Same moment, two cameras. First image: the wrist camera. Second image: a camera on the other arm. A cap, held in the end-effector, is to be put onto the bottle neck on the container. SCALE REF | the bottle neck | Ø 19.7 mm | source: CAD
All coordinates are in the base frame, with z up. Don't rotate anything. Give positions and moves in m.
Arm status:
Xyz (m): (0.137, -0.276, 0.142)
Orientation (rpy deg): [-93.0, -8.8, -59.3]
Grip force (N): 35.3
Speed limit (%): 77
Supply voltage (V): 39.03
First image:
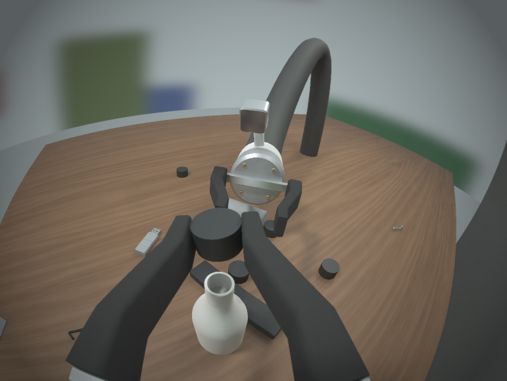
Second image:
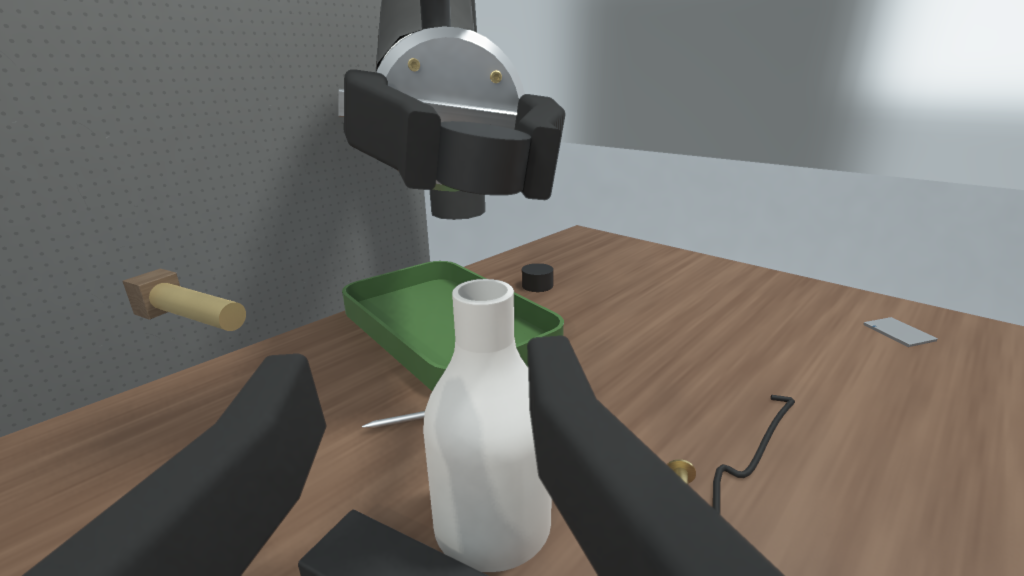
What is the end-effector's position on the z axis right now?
0.142
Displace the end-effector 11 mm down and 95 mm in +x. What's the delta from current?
(0.095, 0.000, -0.011)
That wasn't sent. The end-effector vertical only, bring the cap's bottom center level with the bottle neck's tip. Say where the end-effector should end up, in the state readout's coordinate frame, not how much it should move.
(0.137, -0.276, 0.107)
